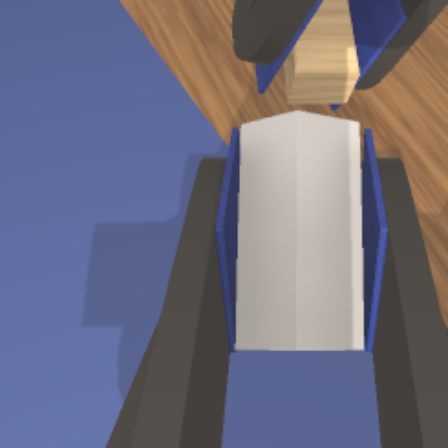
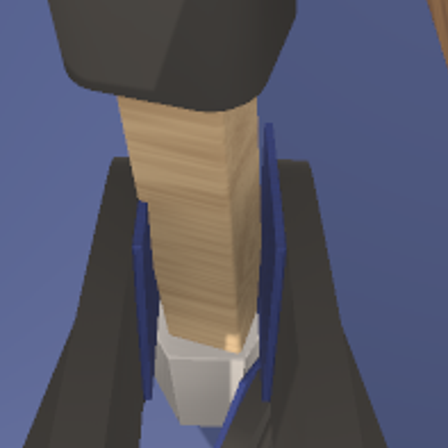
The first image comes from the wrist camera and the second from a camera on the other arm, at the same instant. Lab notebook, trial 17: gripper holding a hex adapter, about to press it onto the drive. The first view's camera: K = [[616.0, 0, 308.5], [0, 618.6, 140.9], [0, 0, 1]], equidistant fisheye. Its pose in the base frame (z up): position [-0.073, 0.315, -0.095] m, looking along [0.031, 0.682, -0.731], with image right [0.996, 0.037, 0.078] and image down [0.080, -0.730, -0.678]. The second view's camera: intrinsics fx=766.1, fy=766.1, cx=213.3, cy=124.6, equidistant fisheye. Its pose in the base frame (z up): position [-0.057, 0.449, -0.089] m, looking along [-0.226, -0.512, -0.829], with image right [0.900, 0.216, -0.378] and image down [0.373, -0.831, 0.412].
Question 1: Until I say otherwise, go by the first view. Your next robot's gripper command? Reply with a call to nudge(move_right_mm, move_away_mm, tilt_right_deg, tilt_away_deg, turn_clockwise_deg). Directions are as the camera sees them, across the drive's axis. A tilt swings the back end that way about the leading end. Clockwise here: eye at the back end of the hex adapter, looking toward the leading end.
nudge(3.8, -3.6, 6, -4, -17)

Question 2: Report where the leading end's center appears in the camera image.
(301, 133)

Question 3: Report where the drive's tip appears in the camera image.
(322, 88)

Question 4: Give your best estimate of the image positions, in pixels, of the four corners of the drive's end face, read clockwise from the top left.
(295, 72), (361, 72), (346, 103), (286, 104)

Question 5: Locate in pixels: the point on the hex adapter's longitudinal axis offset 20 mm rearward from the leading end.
(301, 267)

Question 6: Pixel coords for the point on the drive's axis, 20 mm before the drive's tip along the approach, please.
(338, 218)

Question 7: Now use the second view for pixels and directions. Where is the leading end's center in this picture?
(208, 300)

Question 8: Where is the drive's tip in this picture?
(216, 312)

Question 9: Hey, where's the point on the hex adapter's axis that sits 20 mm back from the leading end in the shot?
(210, 354)

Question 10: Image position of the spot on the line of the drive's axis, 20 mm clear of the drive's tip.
(224, 382)

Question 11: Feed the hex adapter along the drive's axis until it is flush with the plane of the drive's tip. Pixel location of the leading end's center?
(205, 278)

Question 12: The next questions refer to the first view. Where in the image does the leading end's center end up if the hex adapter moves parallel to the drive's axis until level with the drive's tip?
(298, 102)

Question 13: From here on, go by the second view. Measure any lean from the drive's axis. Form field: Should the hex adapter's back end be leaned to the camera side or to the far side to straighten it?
The back end should be leaned 7° to the camera side.
